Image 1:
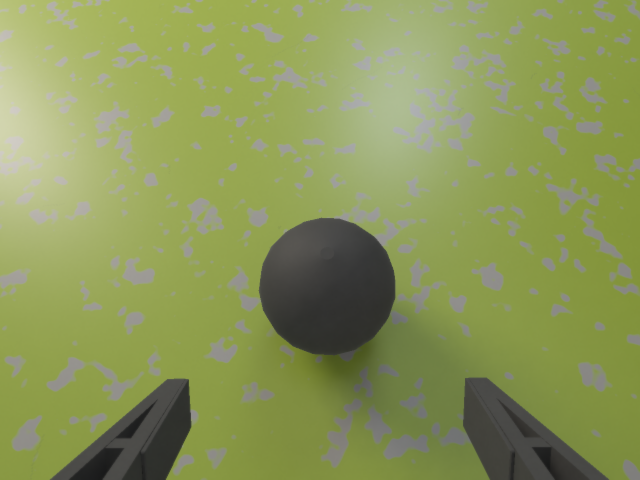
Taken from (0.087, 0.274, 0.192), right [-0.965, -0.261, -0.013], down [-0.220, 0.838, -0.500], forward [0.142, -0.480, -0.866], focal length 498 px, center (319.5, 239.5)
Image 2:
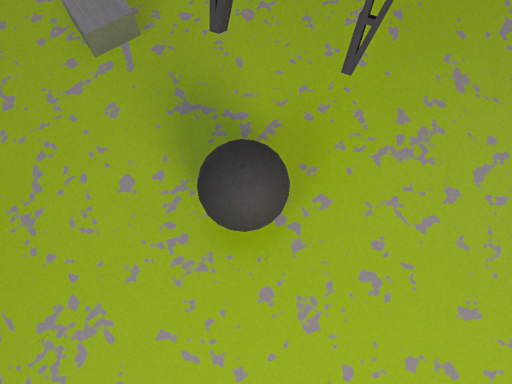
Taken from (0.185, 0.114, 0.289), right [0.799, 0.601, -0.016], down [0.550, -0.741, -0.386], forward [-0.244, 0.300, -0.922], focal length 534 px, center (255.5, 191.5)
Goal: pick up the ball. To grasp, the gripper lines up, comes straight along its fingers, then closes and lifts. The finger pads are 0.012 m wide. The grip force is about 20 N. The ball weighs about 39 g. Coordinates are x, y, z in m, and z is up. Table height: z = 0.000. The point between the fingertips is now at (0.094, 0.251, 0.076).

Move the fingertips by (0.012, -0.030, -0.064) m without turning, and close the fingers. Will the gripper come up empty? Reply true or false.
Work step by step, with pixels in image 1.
Open fingertips: (231, 352) and (398, 351)
Their height above the table: 0.012 m
Way in: clear.
The fingers overlap it by 0.013 m from their tips.
They only catch its edge, so the first finger pushes it aside.
Answer: true
